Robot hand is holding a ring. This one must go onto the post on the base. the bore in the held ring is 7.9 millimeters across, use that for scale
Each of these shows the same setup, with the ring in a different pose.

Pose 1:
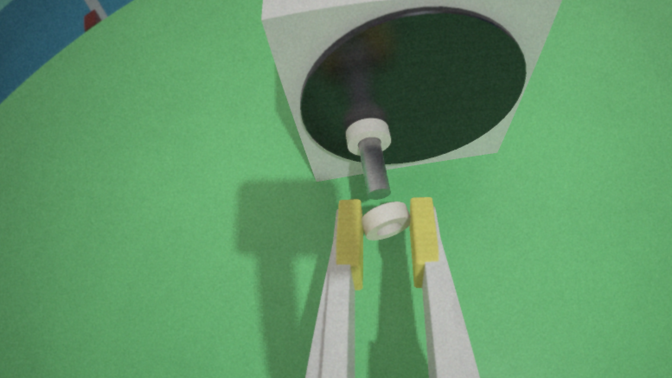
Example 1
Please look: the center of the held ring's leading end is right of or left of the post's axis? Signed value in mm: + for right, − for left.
0

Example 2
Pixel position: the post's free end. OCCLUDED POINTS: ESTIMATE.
[379, 194]

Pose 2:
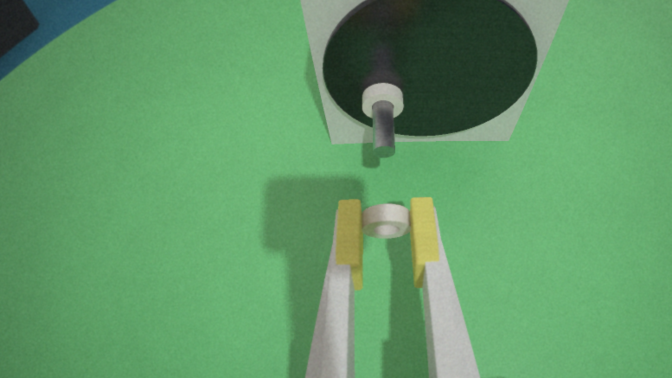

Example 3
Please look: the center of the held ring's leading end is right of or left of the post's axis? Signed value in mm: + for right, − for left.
0

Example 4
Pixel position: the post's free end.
[384, 152]

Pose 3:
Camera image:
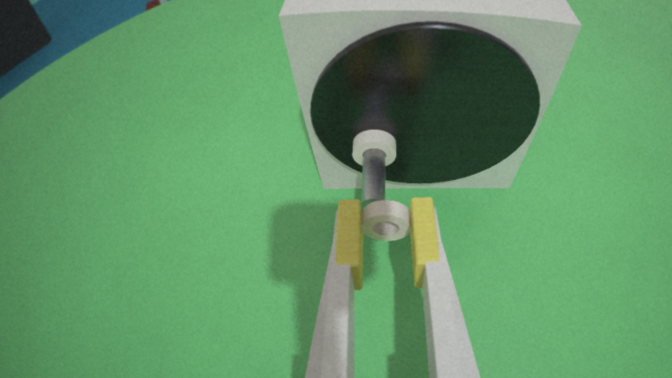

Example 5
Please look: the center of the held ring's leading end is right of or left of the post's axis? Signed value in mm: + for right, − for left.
4

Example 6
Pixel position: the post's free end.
[373, 204]

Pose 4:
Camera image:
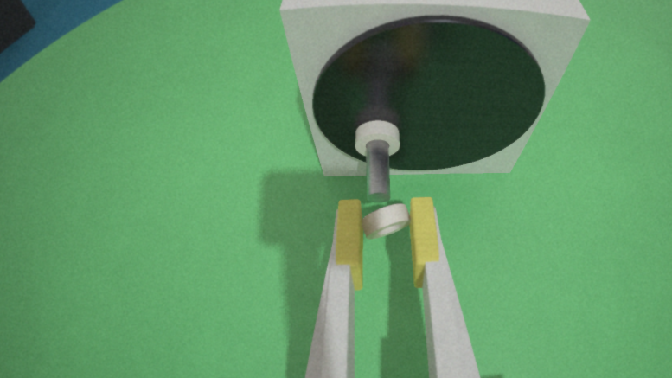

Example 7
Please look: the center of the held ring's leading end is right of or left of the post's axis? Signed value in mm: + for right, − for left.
1

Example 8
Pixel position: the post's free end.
[378, 197]

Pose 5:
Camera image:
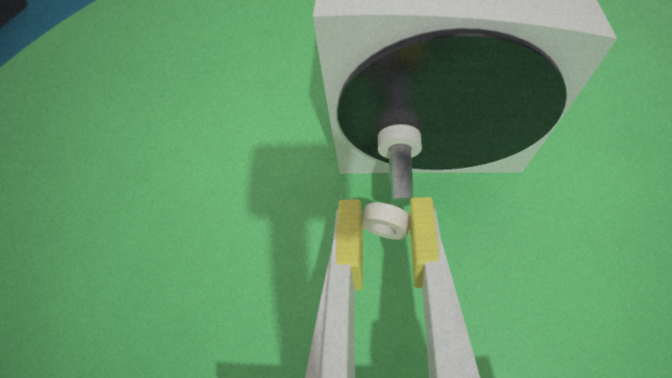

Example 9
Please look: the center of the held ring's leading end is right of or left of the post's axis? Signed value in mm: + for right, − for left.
-4

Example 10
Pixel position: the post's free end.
[402, 202]

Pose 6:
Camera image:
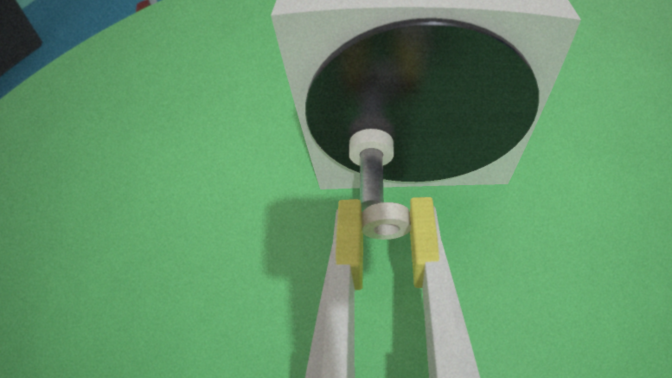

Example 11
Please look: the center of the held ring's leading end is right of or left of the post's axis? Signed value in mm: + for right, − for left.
4

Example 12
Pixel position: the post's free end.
[371, 206]

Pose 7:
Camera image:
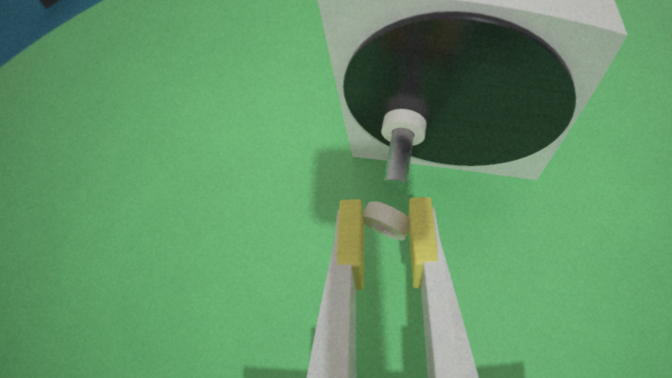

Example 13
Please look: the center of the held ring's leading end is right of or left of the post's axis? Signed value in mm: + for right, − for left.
0

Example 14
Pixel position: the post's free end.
[394, 184]

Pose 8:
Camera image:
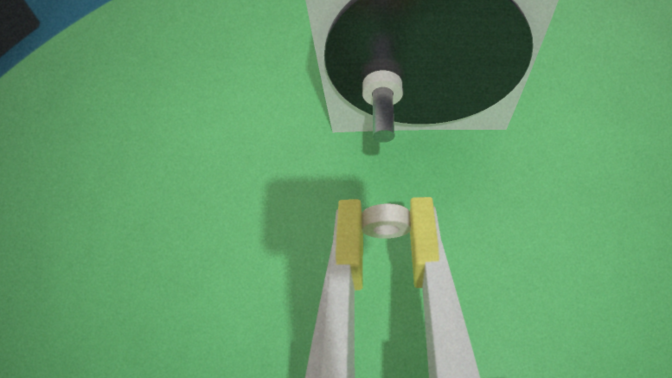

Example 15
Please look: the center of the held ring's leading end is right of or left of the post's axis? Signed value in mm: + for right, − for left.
0

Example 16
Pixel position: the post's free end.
[383, 136]
